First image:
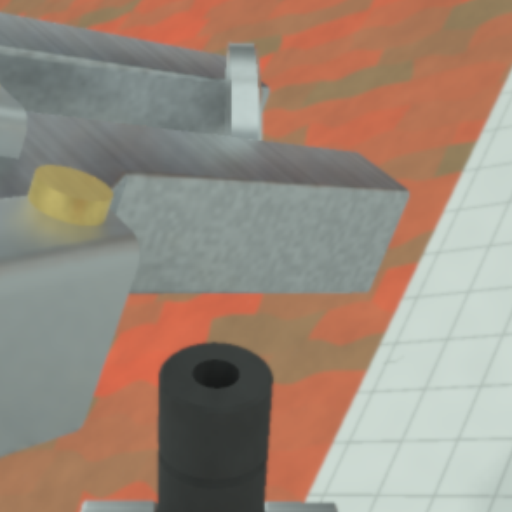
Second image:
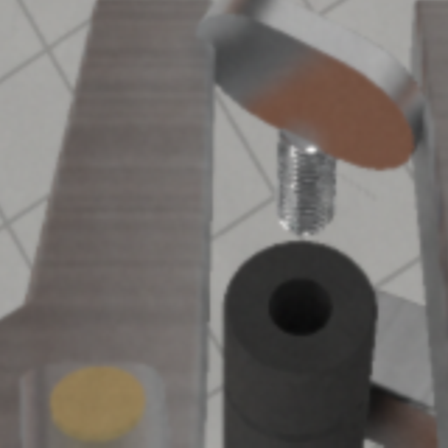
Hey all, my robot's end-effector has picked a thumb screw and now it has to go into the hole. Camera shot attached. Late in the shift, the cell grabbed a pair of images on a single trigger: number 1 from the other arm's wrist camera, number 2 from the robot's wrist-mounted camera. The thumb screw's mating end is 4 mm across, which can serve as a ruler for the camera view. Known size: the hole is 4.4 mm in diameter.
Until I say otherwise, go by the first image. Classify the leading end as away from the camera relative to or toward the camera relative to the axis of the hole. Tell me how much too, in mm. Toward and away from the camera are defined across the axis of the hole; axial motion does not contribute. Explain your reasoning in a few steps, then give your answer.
The first image: leading end at (235, 279), hole at (216, 373)
The second image: leading end at (305, 210), hole at (300, 306)
Let g be the gap along the axis, d the offset away from the first image's camera, and s the offset to the right in the first image
s ≈ 1.4 mm
In the first image it looks 8.5 mm out along the axis: 0.79 g + 0.61 d = 8.5
In the second image it looks 0.0 mm across the axis (right is positive): -0.87 d + 0.5 s = 0.0
Solving: g = 10.1 mm, d = 0.8 mm
Answer: 0.8 mm away
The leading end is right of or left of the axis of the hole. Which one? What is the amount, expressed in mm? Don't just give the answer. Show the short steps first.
Leading end at (235, 279), hole at (216, 373)
Gap along the axis ≈ 10.1 mm
Pushed straight in, it lands at (231, 369)
Its miss has a component of 14.8 px right
Scale that way ≈ 10.7 px/mm
Offset = 14.8 / 10.7 = 1.4 mm
Answer: 1.4 mm right
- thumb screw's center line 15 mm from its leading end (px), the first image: (241, 129)
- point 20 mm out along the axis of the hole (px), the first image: (223, 187)
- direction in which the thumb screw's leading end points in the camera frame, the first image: [-0.04, 0.78, 0.62]
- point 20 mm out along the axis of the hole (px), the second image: (308, 152)
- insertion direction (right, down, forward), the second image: [-0.05, 0.66, 0.75]
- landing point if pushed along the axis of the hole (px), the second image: (301, 285)
